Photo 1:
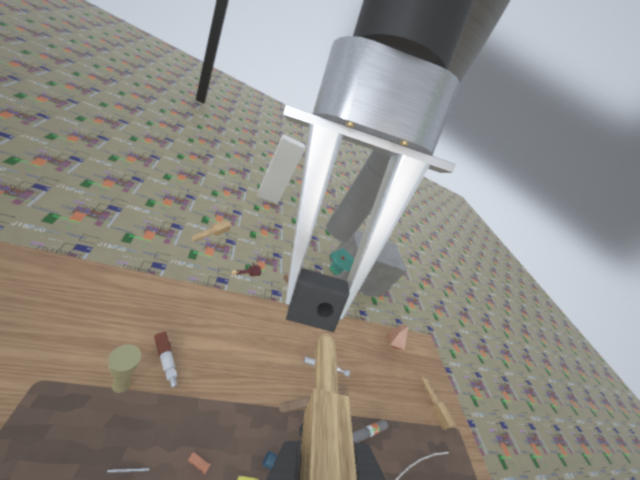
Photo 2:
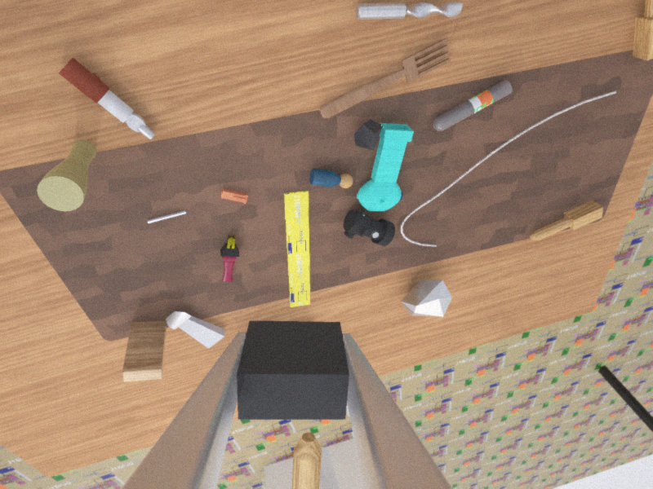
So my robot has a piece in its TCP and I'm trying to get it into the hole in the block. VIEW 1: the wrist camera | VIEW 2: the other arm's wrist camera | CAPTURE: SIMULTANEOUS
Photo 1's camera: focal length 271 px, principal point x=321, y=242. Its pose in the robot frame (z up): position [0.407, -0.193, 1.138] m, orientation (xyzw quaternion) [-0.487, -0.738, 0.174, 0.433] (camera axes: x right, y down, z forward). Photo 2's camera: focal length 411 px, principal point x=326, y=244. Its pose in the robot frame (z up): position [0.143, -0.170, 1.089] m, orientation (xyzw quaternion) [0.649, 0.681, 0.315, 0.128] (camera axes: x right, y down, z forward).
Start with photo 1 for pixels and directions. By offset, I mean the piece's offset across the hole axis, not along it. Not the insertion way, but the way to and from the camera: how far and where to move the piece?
3 mm closer to the camera
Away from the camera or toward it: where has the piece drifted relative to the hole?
Away from it
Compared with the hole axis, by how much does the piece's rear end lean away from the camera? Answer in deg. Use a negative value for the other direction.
-1
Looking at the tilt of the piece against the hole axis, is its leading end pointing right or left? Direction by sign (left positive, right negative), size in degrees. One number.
0
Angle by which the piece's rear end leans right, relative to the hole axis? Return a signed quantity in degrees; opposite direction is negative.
0
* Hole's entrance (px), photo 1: x=325, y=310
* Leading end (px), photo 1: x=325, y=336
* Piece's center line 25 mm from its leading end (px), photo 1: x=325, y=368
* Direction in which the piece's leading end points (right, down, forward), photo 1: [0.01, -0.33, 0.94]
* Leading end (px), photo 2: x=308, y=437
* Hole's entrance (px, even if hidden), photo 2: x=307, y=393
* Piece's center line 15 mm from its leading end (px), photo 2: x=306, y=465
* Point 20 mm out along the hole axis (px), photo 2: x=305, y=434
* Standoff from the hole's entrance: 2.4 cm
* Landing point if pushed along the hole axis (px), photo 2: x=310, y=388
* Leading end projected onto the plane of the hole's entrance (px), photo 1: x=325, y=313
